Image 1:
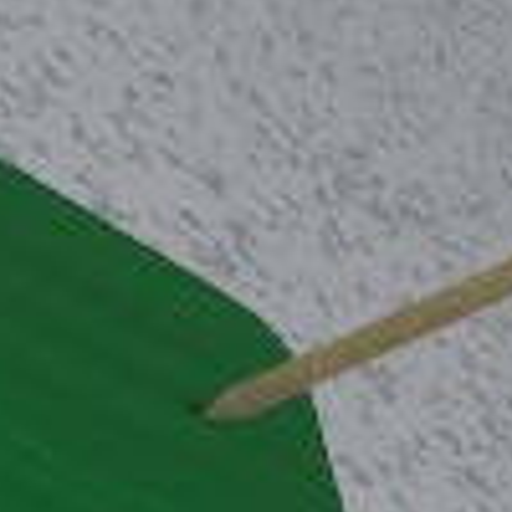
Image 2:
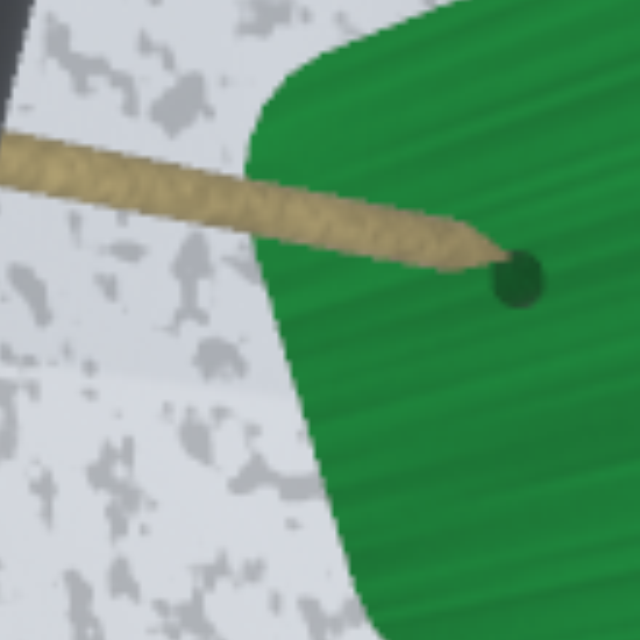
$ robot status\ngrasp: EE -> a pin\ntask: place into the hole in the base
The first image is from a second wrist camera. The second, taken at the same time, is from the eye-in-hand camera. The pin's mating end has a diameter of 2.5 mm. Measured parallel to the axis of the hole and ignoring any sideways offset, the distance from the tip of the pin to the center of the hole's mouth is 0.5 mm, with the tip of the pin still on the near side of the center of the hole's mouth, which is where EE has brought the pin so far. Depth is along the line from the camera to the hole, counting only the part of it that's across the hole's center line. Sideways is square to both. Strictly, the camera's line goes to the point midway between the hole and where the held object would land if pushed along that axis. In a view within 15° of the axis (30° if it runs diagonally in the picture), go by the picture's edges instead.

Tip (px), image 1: (204, 418)
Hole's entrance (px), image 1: (198, 411)
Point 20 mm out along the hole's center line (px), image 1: (363, 245)
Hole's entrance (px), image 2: (517, 279)
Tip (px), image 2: (505, 256)
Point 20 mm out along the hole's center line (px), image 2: (286, 361)
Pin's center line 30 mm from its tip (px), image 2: (50, 168)
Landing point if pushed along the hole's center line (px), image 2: (509, 254)
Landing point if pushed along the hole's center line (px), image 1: (200, 421)
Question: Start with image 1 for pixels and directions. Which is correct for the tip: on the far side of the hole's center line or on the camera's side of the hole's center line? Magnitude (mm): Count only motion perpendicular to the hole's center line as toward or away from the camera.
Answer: Camera's side, 1.1 mm
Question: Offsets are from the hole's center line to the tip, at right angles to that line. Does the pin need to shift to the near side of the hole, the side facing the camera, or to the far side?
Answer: far
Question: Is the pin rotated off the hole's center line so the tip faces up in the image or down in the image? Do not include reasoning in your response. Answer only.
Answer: Up
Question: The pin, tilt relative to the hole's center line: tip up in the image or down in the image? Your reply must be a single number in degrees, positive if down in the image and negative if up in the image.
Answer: -15
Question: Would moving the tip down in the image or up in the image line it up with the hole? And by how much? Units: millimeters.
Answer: Up, 0.7 mm
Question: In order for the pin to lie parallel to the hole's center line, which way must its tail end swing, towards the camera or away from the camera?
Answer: Away
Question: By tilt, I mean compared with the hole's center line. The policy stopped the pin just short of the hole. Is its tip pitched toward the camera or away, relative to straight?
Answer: Its tip is pitched away from the camera.
